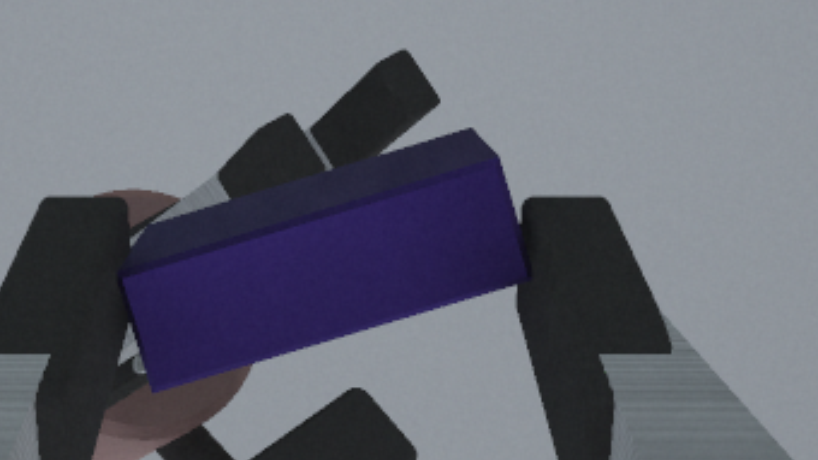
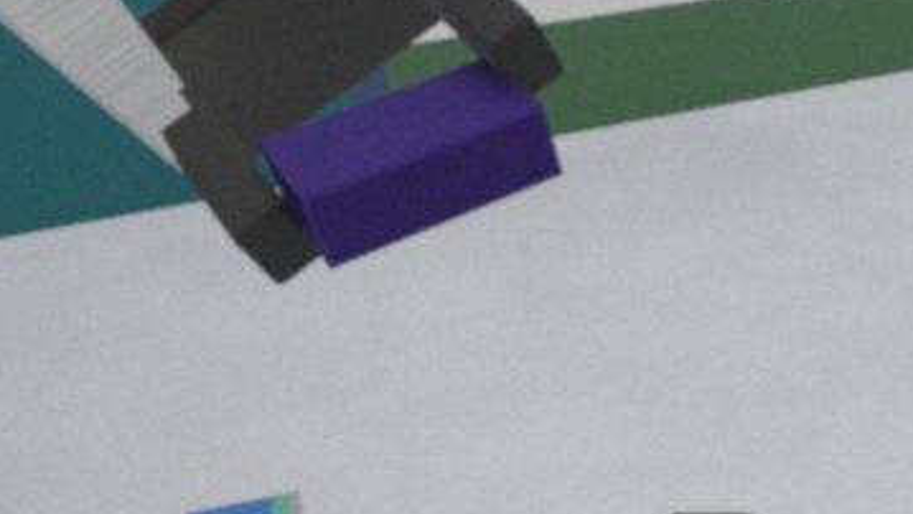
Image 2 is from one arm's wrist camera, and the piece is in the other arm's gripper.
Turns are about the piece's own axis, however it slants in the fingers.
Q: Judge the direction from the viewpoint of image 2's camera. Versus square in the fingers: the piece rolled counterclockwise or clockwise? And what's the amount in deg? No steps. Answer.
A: Clockwise, 16.9°
